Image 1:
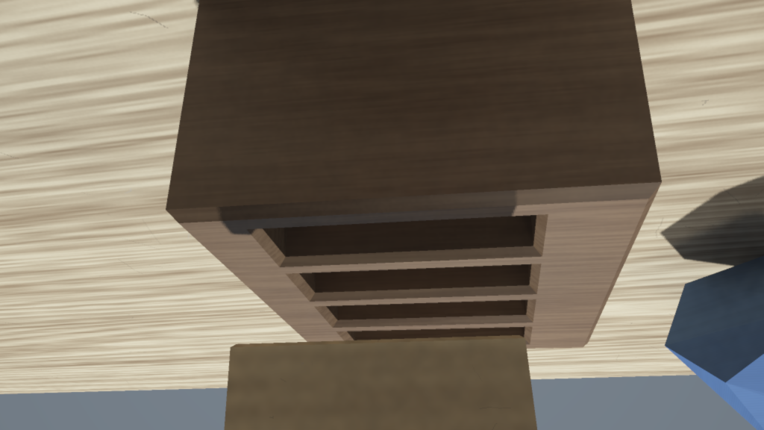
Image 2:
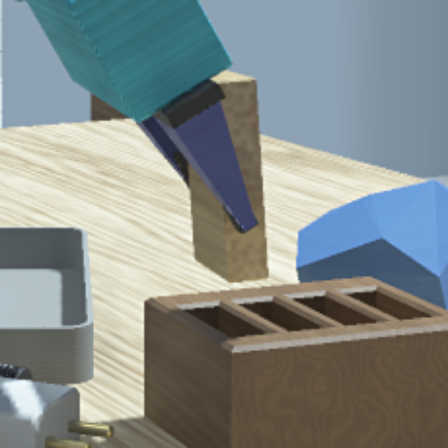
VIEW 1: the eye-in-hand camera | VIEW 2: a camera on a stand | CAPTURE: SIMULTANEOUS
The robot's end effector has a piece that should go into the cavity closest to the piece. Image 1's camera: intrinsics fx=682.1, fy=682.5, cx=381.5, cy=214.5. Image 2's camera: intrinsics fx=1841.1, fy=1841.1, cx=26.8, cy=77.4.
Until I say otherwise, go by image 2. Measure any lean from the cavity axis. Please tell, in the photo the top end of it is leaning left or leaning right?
left
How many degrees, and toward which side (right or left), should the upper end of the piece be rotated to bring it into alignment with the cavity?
4° to the right
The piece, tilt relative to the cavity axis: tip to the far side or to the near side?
Near side
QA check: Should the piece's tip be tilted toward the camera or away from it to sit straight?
The tip should be tilted 2° away from the camera.
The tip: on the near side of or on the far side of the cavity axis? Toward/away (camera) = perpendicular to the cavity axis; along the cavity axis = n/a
Near side
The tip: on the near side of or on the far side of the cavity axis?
Near side
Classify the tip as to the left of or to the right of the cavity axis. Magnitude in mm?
1.6 mm right
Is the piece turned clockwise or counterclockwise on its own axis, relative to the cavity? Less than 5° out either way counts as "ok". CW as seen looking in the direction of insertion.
Clockwise
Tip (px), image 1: [378, 351]
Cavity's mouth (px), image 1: [400, 243]
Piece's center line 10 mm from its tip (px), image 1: [380, 415]
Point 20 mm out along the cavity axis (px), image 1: [399, 361]
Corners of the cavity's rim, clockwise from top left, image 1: [257, 232], [537, 218], [534, 253], [284, 264]
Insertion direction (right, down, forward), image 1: [0.02, -0.91, 0.41]
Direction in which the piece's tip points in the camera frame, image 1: [-0.03, -0.89, 0.46]
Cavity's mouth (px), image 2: [225, 318]
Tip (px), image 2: [230, 270]
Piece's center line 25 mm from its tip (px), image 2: [226, 200]
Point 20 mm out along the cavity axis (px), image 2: [225, 263]
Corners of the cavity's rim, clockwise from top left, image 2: [180, 305], [218, 301], [273, 332], [233, 336]
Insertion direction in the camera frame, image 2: [0.01, 0.99, 0.13]
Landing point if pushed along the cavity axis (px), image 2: [230, 320]
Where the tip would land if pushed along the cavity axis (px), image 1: [380, 244]
